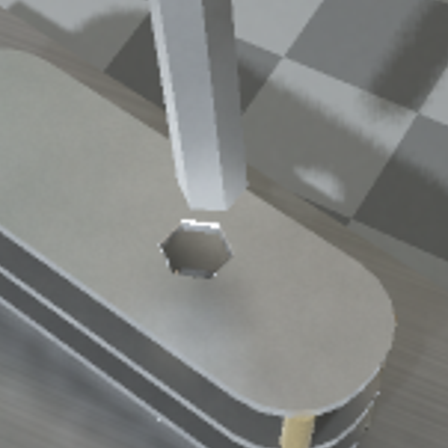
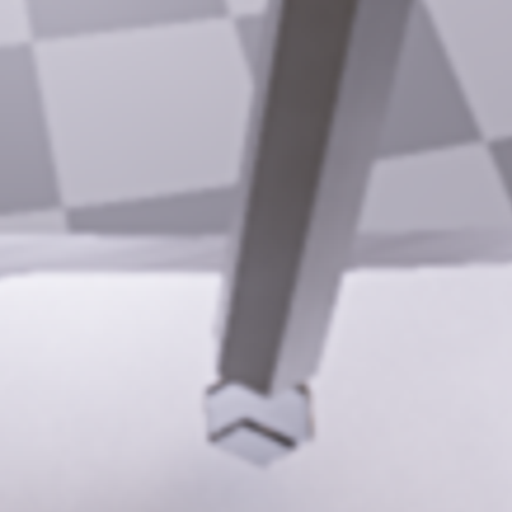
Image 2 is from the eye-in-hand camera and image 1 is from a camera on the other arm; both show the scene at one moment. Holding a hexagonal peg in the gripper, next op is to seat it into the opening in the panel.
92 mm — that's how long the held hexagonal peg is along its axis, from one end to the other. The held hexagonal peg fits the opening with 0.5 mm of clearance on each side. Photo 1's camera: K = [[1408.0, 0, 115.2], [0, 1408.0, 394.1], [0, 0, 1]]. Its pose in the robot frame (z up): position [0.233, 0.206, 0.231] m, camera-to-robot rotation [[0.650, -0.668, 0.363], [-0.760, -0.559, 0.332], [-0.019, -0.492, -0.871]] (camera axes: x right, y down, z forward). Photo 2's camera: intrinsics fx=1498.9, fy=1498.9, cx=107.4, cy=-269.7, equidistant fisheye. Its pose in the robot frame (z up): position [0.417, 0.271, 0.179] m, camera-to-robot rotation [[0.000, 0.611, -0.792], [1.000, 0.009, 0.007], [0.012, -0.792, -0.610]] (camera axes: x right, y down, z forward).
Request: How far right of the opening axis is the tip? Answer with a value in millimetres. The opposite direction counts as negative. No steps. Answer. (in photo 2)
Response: -0.8
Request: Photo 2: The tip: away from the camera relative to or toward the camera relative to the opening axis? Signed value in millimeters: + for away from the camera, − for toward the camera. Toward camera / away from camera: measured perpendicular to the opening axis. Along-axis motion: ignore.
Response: -2.0
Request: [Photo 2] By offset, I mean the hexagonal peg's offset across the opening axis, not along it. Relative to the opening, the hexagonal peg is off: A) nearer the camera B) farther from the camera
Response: A
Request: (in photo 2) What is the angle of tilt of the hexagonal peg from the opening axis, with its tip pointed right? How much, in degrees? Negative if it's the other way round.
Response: -1
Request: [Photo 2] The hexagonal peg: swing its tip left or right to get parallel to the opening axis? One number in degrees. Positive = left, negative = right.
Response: -1
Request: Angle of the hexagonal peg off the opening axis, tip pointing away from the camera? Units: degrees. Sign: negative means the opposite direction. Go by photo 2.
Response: -7
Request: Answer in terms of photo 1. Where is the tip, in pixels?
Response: (212, 184)
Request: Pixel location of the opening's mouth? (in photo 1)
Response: (196, 249)
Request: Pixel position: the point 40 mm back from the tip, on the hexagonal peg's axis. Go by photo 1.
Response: (191, 17)
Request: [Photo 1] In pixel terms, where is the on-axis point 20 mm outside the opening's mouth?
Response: (200, 175)
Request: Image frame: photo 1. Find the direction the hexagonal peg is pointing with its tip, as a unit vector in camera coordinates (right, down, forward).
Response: [0.13, 0.43, 0.89]
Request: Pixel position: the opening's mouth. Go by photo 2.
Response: (259, 413)
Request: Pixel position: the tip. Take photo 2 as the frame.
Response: (264, 352)
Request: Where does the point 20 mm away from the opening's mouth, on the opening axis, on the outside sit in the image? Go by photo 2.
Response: (278, 321)
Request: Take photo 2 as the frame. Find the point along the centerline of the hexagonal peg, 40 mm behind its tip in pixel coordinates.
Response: (328, 50)
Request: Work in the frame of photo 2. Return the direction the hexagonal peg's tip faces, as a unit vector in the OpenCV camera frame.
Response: [-0.05, 0.86, 0.51]
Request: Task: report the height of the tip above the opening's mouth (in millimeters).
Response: 17.0 mm
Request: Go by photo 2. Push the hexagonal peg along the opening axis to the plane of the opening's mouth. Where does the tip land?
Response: (248, 428)
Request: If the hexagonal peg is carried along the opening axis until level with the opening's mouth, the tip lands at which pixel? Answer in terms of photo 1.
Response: (208, 246)
